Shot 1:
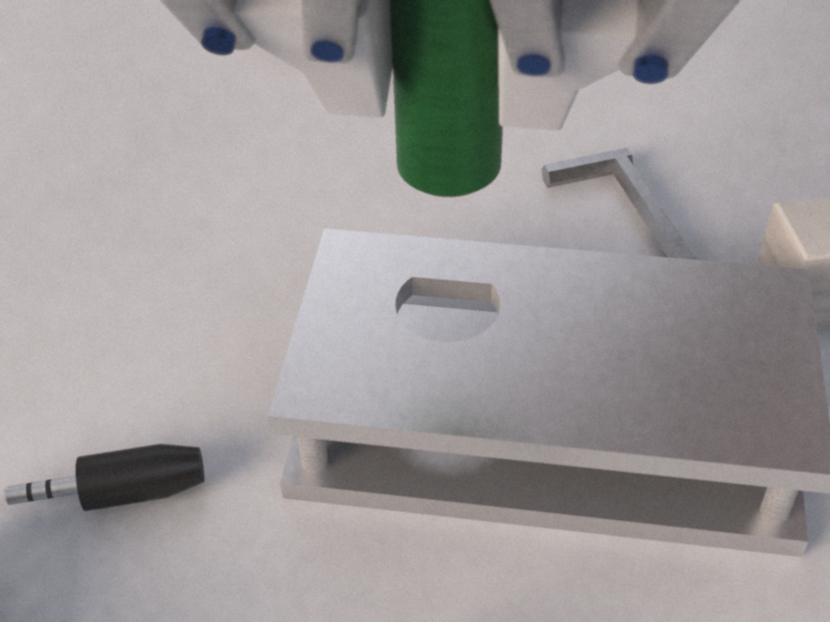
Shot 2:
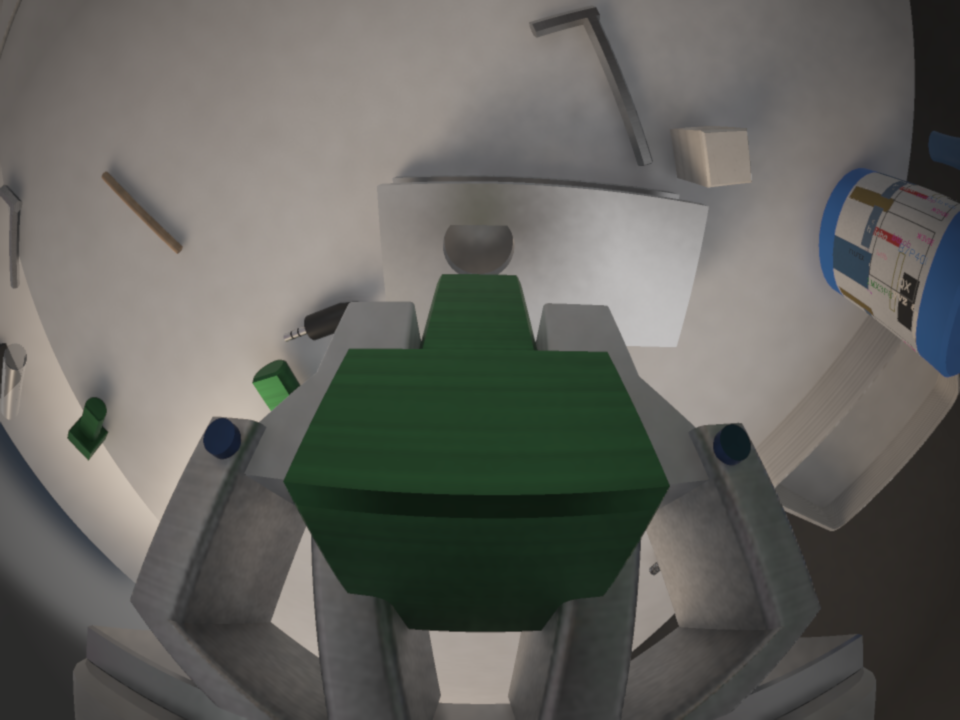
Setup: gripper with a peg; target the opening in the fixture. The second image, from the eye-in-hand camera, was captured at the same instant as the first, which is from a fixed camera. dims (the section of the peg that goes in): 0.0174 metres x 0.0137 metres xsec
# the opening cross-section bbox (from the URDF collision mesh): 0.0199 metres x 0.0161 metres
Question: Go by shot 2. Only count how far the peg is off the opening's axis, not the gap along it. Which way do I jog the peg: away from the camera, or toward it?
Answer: toward
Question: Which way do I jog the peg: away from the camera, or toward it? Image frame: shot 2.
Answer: toward
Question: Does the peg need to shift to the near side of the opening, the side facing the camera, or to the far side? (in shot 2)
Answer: near
